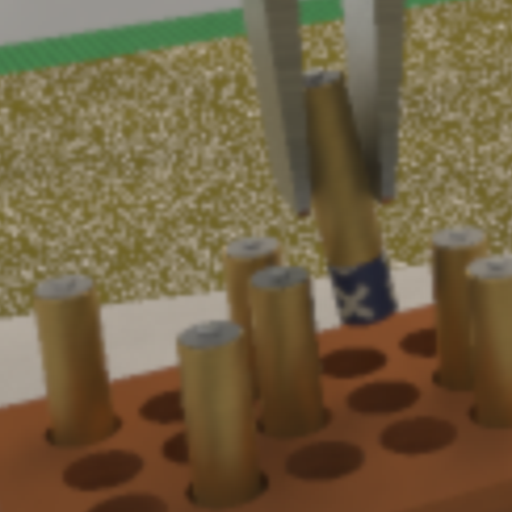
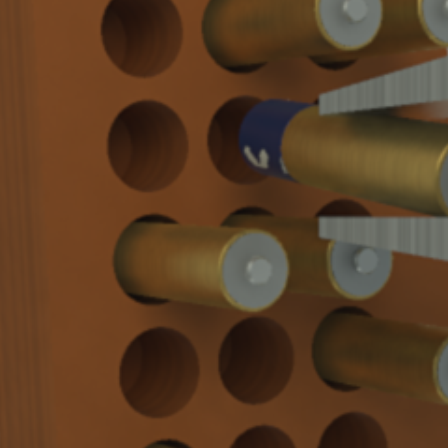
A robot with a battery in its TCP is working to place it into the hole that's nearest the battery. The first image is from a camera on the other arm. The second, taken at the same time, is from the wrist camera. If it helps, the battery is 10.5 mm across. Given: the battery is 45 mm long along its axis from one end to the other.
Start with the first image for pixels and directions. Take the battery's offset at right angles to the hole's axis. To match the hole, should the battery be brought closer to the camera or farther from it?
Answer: Closer
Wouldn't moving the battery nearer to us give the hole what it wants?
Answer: Yes
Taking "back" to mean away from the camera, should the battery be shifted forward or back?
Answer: forward
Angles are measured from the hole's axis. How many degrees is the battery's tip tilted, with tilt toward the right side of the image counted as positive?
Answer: 8°
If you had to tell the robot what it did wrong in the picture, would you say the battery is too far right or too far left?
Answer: I'd say it's too far left.
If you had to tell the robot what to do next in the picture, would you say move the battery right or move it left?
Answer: I'd say move it right.
